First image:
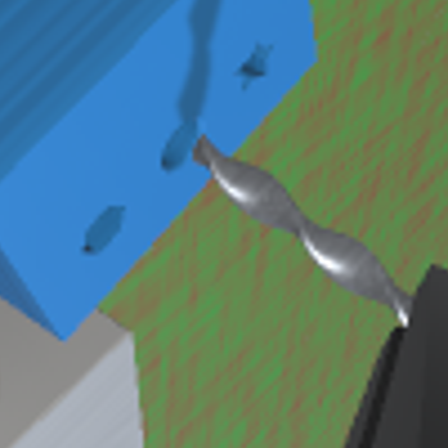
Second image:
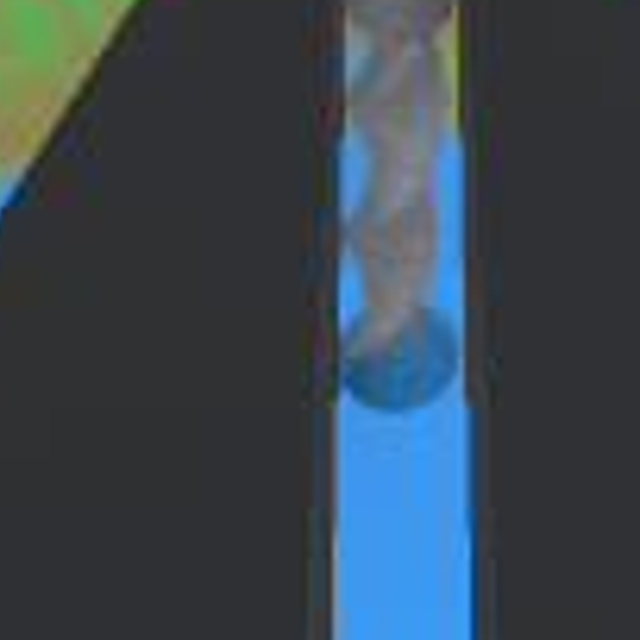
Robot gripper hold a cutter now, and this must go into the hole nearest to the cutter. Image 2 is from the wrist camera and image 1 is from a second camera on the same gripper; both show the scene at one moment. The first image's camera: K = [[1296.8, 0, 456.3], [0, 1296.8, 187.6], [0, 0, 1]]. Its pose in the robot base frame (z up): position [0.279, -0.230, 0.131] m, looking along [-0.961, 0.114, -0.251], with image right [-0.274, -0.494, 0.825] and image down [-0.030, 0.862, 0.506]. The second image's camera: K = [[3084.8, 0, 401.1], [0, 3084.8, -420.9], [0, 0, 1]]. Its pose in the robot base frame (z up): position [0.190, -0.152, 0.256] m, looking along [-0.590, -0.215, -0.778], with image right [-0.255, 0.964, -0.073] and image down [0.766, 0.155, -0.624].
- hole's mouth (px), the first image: (182, 144)
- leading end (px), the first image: (199, 148)
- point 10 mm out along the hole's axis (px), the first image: (233, 177)
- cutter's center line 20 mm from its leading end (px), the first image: (300, 225)
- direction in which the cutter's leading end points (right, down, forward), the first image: [-0.79, -0.58, 0.19]
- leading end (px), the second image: (383, 329)
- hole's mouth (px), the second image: (395, 351)
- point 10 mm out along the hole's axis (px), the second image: (384, 291)
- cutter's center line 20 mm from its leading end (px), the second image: (389, 195)
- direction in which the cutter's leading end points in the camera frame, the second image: [-0.03, 0.65, 0.76]
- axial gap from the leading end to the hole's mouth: 2.7 mm
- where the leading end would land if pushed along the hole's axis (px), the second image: (385, 345)
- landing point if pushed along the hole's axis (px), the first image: (186, 140)
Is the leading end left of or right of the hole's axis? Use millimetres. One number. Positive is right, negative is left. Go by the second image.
-0.6
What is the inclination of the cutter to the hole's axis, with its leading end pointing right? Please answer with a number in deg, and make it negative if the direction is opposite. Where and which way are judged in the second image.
-6
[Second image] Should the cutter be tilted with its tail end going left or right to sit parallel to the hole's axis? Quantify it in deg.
6° left
